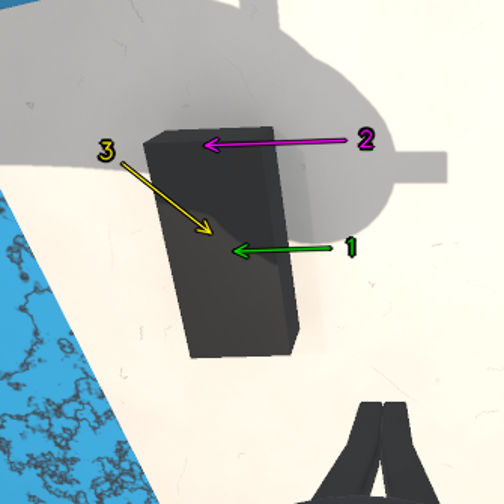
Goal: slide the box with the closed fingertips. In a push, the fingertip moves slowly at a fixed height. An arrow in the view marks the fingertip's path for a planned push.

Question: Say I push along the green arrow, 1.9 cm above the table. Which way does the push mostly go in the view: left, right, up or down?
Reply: left

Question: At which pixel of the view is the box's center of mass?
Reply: (230, 246)

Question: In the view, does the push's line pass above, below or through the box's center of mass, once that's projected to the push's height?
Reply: Through it

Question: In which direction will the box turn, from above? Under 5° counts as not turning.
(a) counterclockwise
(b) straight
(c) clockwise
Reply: b
